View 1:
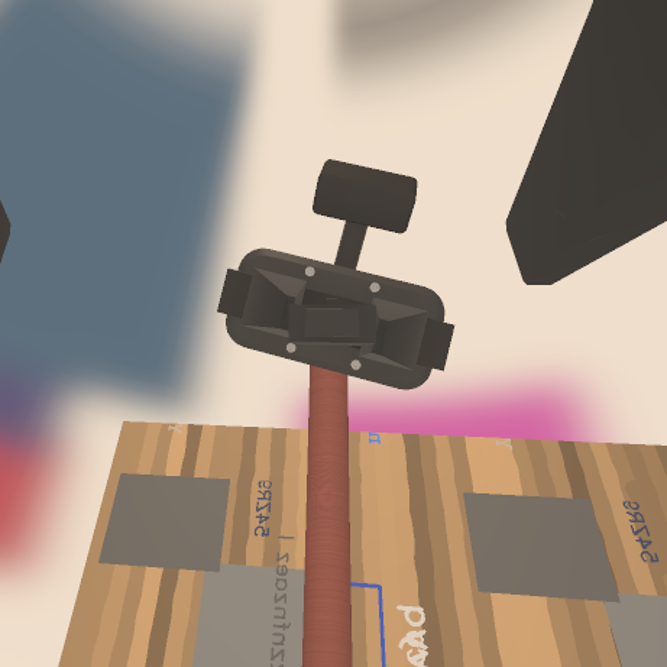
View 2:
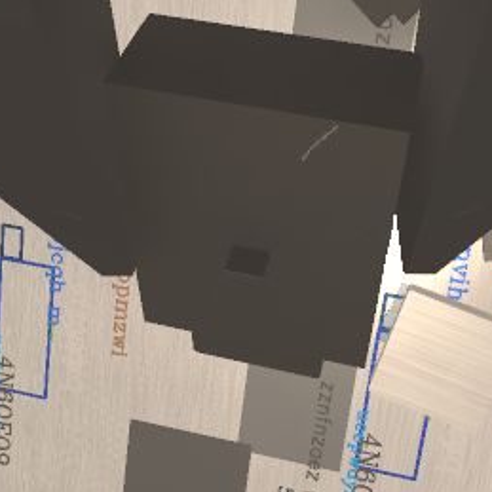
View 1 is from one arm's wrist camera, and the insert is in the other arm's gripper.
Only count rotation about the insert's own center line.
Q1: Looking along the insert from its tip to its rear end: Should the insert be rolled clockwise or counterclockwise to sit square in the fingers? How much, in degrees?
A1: 14° clockwise
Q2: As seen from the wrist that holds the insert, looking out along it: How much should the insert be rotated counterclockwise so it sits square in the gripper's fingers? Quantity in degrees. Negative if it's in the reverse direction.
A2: 14
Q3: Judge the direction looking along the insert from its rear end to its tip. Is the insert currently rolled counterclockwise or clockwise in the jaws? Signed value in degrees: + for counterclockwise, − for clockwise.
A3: -14
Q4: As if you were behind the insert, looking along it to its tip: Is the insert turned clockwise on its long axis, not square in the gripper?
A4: yes
